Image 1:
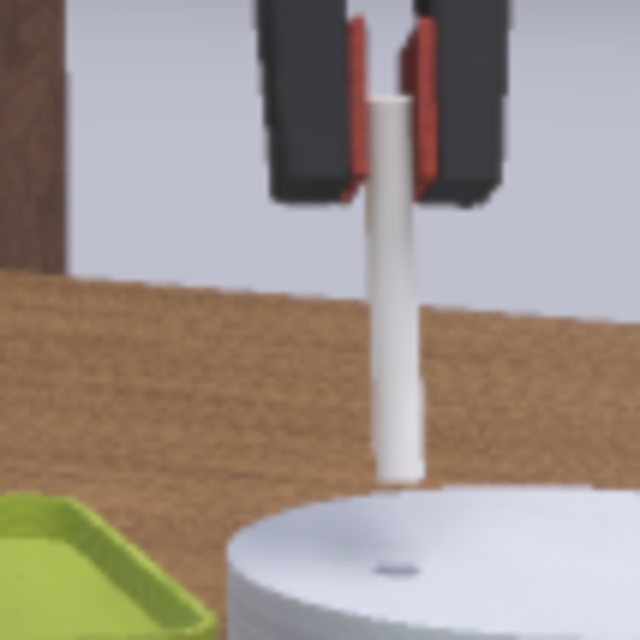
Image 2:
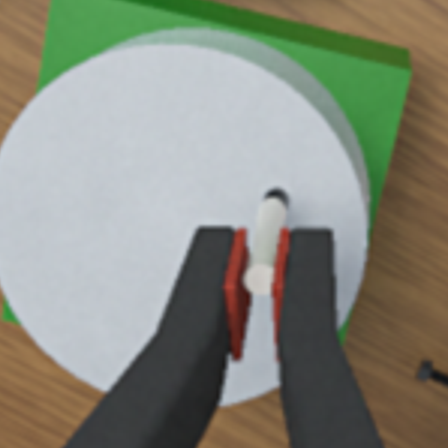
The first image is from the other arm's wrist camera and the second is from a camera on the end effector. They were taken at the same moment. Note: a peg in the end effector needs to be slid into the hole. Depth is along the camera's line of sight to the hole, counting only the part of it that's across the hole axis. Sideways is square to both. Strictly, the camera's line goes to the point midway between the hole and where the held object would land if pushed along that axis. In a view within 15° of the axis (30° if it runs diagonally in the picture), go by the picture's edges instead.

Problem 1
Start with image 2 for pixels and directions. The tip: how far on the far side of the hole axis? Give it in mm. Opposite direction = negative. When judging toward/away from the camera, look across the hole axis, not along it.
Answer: -1
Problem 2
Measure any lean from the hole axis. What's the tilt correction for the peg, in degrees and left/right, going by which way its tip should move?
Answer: 3° right
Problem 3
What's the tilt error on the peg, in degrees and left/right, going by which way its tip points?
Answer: 3° left
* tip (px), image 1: (400,477)
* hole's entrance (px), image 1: (399,570)
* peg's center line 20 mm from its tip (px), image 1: (393,303)
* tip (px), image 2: (272,211)
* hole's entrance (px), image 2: (276,201)
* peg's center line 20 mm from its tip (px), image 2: (267,240)
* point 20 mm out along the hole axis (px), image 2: (266,227)
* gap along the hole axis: 11 mm
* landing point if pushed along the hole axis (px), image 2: (277,197)
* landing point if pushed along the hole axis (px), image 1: (398,572)
